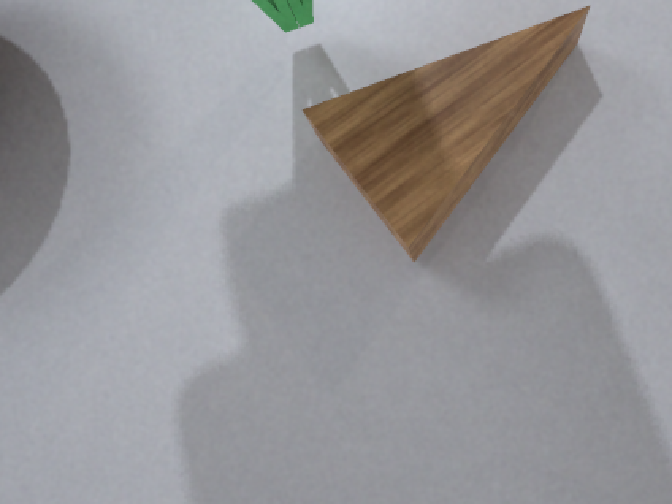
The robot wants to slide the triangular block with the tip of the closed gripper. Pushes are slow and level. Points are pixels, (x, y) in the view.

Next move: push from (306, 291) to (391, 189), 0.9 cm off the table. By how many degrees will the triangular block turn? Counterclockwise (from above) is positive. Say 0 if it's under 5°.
0
